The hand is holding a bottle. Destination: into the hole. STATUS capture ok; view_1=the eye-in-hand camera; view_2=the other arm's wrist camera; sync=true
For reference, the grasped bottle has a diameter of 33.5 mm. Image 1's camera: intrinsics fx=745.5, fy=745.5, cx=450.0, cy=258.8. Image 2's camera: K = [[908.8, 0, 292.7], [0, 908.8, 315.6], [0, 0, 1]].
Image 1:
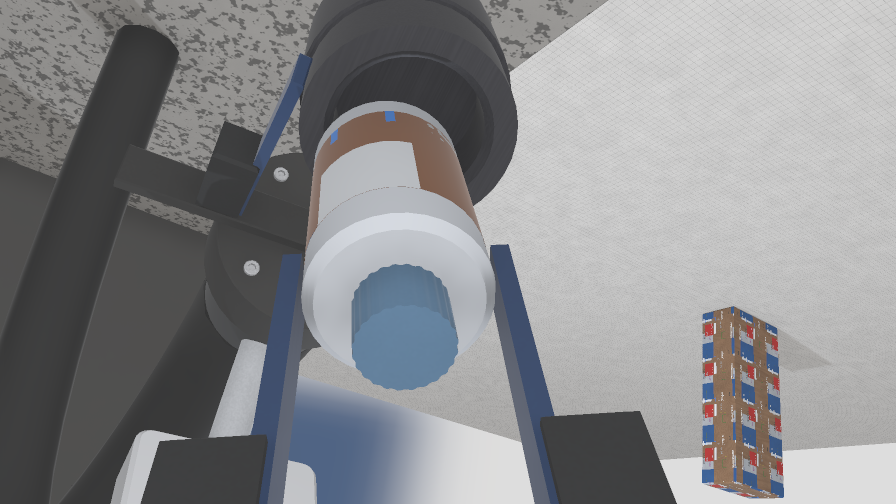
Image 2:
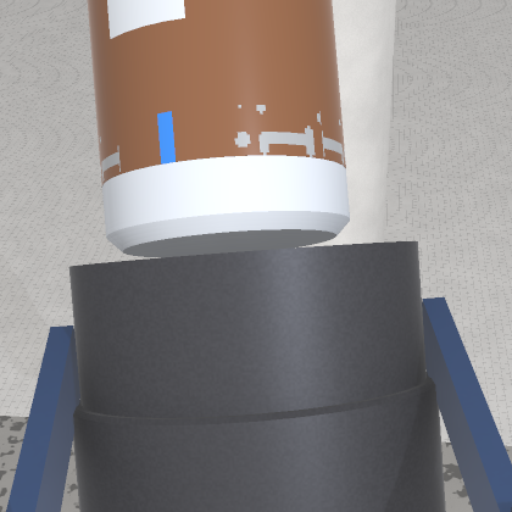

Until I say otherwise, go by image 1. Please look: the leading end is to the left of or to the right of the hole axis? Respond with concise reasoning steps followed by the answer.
Leading end at [386, 166], hole at [409, 134]
Gap along the axis ≈ 1.3 mm
Pushed straight in, it lands at [386, 163]
Its miss has a component of 25.4 px left
Scale that way ≈ 4.25 px/mm
Offset = 25.4 / 4.25 = 6.0 mm
Final answer: Left
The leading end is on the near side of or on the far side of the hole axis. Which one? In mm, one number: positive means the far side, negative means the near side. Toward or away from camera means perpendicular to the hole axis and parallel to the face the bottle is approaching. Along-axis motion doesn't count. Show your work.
Image 1: leading end at [386, 166], hole at [409, 134]
Image 2: leading end at [230, 244], hole at [245, 254]
Let g be the gap along the axis, d the offset away from image 1's camera, and s the offset to the right in image 1
s ≈ -6.0 mm
In image 1 it looks 7.0 mm out along the axis: 0.43 g + 0.9 d + 0.04 s = 7.0
In image 2 it looks 1.5 mm out along the axis: 1.0 g + 0.01 d - 0.01 s = 1.5
Solving: g = 1.4 mm, d = 7.4 mm
Final answer: +7.4
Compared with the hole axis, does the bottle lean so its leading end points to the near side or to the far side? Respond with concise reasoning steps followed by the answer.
If it were straight, the bottle would be seen about 28° from end-on
It's seen about 24° from end-on
Its back end leans 28 - 24 = 4° to the near side, so its leading end points to the far side
Final answer: Far side
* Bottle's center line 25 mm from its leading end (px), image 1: [391, 214]
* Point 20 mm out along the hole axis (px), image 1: [413, 175]
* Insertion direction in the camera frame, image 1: [-0.09, -0.57, 0.81]
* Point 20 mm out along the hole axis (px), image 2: [234, 118]
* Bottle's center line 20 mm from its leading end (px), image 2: [218, 101]
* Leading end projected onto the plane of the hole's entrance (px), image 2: [231, 254]
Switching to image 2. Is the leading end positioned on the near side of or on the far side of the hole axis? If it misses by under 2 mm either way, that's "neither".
Near side
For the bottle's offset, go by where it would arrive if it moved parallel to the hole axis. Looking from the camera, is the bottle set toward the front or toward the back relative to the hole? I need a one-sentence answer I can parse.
It is set toward the front.
